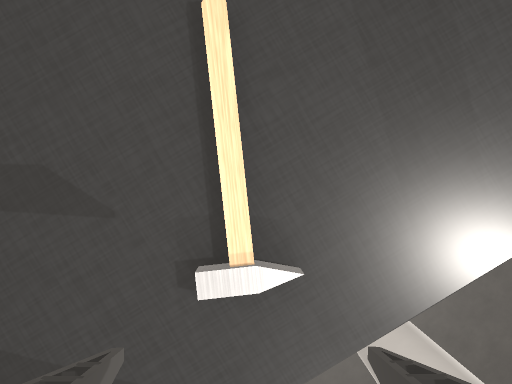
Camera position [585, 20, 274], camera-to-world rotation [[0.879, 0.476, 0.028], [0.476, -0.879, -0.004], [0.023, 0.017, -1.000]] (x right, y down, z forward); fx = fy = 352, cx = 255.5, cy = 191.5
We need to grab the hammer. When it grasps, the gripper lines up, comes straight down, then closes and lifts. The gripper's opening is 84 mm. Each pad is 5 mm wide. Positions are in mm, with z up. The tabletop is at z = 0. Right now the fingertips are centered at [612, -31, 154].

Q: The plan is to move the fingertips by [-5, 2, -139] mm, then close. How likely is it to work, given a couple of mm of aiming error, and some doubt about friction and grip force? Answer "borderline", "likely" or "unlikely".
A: borderline

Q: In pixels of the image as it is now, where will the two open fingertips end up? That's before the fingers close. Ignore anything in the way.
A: [186, 258] and [299, 258]
